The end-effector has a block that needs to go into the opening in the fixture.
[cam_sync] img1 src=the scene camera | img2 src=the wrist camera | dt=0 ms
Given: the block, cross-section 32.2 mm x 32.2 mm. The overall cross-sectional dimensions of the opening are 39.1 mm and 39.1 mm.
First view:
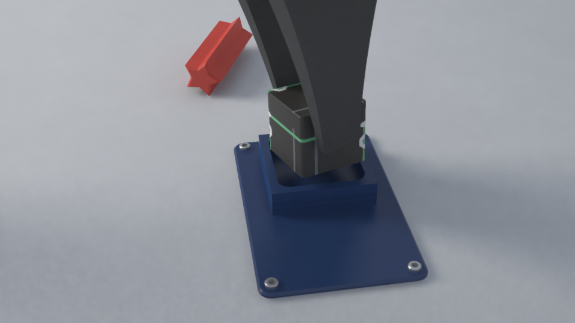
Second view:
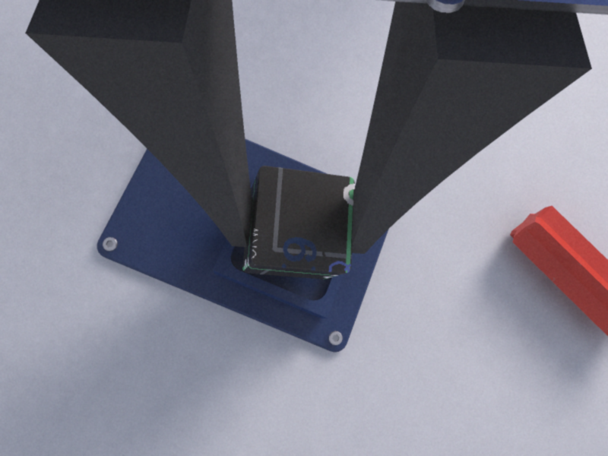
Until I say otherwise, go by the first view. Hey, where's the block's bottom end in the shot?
(316, 154)
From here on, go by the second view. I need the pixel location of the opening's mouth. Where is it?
(293, 238)
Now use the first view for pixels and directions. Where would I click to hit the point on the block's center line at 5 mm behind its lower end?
(316, 144)
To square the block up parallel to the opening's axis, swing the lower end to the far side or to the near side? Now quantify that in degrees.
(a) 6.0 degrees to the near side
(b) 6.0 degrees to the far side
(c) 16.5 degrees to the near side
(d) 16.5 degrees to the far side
b
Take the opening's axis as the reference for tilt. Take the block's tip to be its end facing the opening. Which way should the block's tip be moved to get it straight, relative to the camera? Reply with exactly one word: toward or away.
away
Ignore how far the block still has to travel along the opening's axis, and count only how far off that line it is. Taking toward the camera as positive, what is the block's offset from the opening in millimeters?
2.4 mm
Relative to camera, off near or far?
Near
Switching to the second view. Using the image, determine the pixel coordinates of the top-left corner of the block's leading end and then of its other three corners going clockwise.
(249, 188), (331, 197), (326, 279), (242, 272)
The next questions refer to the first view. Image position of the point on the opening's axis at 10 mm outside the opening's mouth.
(315, 139)
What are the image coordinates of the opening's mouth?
(315, 157)
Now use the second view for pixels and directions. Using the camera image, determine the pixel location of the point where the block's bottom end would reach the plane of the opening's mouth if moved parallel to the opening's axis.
(287, 235)
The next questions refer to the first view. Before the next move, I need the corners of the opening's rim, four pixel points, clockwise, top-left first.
(267, 138), (347, 130), (367, 179), (279, 188)
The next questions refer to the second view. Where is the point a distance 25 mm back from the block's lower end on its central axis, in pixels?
(302, 221)
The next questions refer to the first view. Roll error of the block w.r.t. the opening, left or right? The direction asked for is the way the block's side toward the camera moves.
right
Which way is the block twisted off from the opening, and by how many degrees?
Counterclockwise, 18.7°
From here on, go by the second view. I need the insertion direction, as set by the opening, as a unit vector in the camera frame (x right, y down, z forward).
[-0.12, 0.21, 0.97]
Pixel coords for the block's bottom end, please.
(288, 233)
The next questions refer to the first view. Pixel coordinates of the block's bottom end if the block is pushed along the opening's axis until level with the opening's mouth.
(316, 161)
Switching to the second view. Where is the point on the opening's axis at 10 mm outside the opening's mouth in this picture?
(296, 232)
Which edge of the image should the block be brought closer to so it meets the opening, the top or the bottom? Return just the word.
bottom
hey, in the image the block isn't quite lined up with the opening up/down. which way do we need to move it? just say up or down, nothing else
down
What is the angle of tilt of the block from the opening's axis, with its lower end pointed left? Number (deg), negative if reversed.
5.9
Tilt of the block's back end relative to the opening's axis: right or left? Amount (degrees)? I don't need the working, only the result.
right, 5.9 degrees
